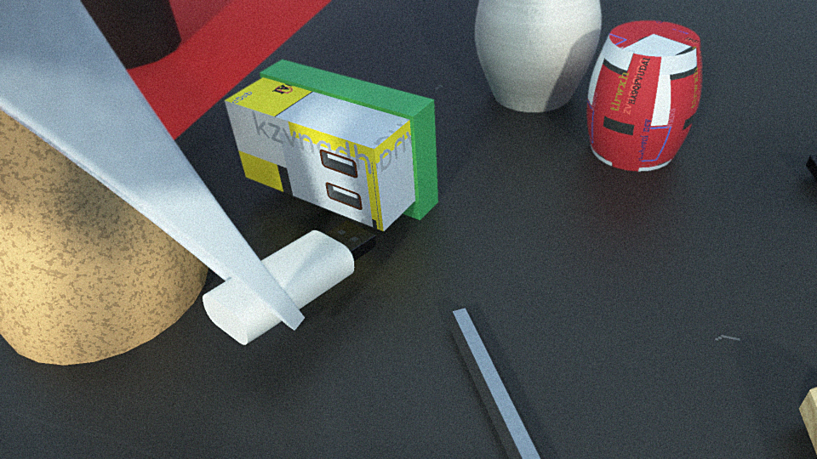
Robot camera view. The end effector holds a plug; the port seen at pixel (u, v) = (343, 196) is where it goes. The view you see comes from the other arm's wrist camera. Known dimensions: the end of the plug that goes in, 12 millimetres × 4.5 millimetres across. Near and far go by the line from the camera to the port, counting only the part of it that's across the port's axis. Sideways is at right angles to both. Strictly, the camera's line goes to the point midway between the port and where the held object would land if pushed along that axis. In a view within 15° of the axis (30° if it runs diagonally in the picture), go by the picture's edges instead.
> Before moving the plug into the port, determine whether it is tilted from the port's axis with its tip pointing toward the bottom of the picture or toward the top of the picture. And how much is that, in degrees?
down, 9°
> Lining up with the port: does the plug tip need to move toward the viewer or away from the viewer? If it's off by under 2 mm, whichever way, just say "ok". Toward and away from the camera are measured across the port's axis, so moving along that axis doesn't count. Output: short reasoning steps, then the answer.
Tip at (361, 233), port at (343, 196)
Gap along the axis ≈ 8.8 mm
Pushed straight in, it lands at (378, 217)
Its miss has a component of 11.7 px toward the viewer
Scale that way ≈ 1.88 px/mm
Offset = 11.7 / 1.88 = 6.2 mm
=> away
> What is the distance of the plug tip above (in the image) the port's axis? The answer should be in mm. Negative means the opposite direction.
-12.2
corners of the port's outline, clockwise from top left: (327, 183), (358, 195), (360, 208), (329, 196)
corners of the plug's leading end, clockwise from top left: (347, 219), (376, 234), (376, 247), (347, 231)
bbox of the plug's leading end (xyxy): [347, 219, 376, 247]
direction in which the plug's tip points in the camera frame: [0.65, -0.43, 0.63]
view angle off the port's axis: 54°
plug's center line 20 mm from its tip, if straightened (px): (319, 273)
